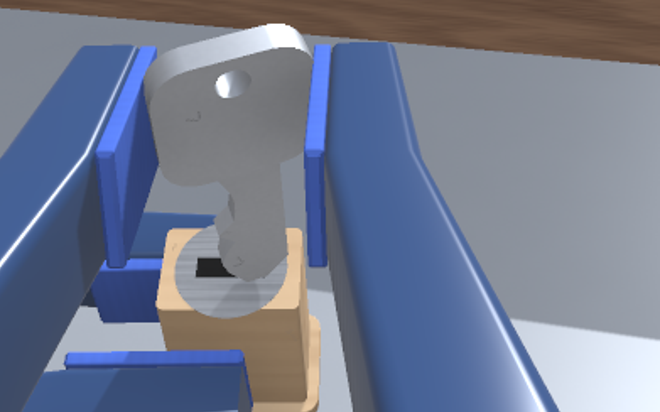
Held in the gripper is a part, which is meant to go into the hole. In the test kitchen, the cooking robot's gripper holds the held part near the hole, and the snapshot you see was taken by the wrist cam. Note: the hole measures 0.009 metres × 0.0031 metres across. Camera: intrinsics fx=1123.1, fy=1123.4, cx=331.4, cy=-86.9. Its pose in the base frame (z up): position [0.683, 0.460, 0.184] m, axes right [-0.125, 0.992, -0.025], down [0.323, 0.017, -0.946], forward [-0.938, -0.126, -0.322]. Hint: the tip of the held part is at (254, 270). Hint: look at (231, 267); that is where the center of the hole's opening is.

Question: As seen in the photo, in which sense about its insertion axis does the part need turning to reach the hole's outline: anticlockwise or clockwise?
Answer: clockwise
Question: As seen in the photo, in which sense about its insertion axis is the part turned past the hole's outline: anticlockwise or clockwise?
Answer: anticlockwise
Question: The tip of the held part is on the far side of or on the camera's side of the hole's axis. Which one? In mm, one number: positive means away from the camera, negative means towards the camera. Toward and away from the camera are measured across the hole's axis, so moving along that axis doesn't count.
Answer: -1.7
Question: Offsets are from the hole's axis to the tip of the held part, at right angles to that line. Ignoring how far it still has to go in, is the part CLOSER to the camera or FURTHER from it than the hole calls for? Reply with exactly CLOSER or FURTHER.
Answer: CLOSER
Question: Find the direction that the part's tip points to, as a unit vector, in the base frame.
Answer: [-0.33, -0.03, -0.94]
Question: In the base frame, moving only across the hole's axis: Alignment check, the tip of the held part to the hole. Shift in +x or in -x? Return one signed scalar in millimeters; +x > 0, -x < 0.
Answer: -0.8
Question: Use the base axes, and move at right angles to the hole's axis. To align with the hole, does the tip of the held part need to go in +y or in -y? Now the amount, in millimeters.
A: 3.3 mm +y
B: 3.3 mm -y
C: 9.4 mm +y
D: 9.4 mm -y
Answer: B
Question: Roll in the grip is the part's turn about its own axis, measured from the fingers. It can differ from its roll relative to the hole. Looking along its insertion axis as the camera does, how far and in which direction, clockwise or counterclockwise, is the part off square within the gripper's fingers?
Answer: It's 20° counterclockwise off square in the fingers.
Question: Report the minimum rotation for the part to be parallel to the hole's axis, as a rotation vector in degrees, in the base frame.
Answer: [0, 0, 0]
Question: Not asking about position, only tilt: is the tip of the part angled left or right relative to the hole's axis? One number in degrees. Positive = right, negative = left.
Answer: 0
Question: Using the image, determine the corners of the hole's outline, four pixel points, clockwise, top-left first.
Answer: (197, 257), (266, 257), (264, 277), (195, 278)
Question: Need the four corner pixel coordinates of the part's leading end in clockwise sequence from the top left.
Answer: (241, 264), (261, 258), (267, 276), (247, 282)
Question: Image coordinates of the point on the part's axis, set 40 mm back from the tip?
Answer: (225, 47)
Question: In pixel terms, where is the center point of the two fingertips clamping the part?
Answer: (238, 95)
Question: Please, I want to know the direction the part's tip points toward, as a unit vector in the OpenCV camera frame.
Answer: [0.03, 0.79, 0.61]
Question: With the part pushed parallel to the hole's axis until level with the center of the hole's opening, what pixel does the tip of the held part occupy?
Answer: (254, 275)
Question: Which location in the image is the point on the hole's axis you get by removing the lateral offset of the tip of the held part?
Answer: (230, 262)
